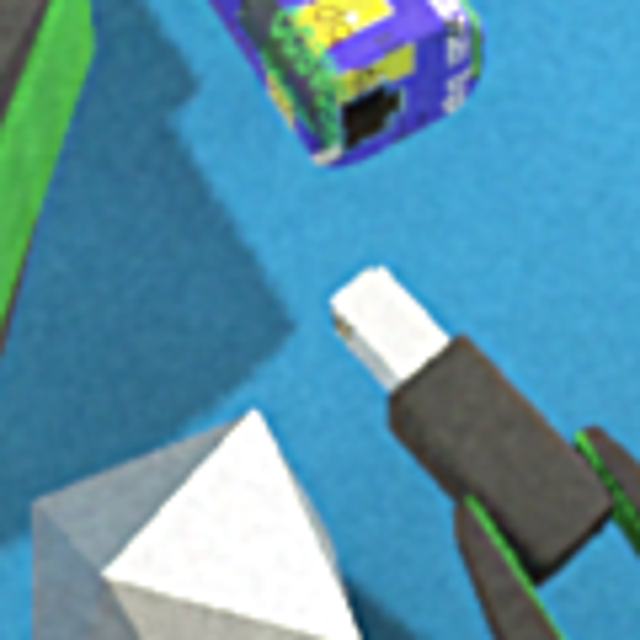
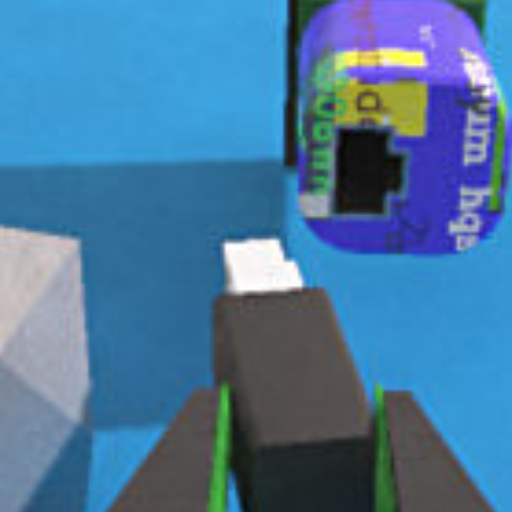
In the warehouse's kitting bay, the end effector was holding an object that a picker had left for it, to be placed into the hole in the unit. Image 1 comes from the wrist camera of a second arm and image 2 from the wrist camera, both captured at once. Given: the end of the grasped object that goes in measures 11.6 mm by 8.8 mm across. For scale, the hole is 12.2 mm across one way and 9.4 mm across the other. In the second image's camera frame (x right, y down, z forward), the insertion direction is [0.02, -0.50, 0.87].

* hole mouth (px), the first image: [364, 117]
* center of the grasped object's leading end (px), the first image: [350, 299]
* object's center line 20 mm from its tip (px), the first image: [448, 405]
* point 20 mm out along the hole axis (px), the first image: [438, 223]
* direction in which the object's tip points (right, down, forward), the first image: [-0.67, -0.65, 0.35]
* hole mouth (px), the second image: [361, 172]
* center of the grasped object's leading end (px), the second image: [251, 280]
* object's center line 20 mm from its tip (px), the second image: [276, 365]
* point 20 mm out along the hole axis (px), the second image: [366, 227]
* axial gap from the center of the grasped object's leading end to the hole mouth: 20.1 mm
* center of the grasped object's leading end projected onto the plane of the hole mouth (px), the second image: [256, 222]
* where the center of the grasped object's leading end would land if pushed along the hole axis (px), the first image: [280, 191]
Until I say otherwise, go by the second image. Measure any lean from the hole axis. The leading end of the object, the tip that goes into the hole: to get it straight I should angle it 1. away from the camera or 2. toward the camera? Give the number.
1
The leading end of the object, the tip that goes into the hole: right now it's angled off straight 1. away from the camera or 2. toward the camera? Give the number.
2
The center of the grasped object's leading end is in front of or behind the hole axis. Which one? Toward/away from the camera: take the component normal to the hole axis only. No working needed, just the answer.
behind
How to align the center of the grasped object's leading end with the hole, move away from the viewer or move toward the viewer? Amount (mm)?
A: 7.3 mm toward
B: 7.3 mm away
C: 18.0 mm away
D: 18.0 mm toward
A
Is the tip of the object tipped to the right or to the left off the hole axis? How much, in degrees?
10° left
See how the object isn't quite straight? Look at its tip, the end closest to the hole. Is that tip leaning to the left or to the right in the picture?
Left
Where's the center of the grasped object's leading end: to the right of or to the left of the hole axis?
left
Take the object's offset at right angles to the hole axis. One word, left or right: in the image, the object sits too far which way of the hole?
left
